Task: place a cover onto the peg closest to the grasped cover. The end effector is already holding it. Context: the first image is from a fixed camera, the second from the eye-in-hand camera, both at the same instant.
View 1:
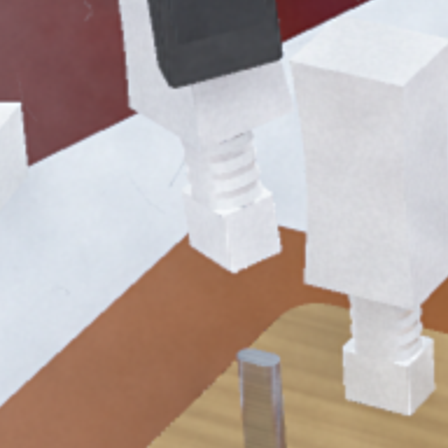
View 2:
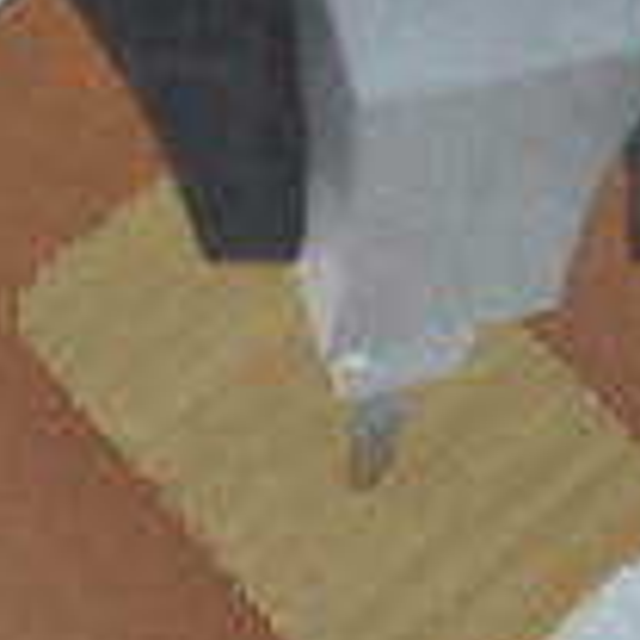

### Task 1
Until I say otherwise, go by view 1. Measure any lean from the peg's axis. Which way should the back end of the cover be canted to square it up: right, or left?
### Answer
It should be canted right.
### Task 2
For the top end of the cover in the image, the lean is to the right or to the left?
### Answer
left
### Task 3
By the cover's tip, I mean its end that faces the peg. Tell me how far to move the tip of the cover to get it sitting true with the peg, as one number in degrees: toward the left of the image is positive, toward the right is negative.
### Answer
5°
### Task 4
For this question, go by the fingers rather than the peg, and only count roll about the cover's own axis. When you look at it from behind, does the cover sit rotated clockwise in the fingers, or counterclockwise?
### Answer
counterclockwise
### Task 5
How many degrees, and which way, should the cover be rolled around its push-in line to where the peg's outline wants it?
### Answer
27° counterclockwise.
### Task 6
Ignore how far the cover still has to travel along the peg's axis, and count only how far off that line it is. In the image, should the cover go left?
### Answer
No
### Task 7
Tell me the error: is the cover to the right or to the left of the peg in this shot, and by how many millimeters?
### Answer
To the left, 2.0 millimeters
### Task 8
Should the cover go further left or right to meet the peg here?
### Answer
right
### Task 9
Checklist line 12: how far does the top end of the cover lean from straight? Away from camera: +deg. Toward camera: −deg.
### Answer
3°
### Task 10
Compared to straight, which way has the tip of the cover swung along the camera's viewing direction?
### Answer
Toward the camera
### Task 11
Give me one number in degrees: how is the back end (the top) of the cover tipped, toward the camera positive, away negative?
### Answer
-3°
